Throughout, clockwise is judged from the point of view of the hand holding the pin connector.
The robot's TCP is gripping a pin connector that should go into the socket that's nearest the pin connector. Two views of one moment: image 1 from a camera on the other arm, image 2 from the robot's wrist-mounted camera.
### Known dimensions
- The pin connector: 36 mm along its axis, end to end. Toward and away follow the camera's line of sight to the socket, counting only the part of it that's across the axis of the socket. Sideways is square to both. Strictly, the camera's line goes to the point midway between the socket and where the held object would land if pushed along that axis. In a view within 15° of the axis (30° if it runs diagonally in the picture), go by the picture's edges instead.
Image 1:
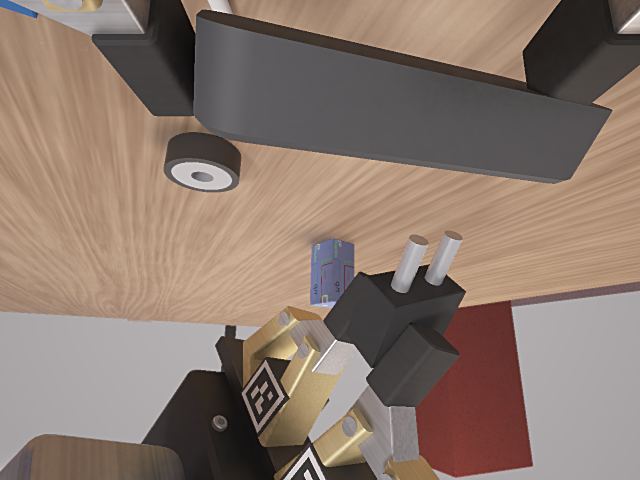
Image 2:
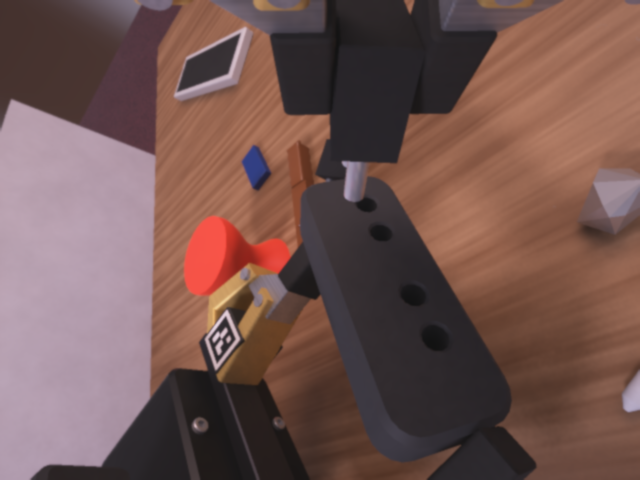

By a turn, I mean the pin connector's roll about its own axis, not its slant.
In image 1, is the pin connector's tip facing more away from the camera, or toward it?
toward
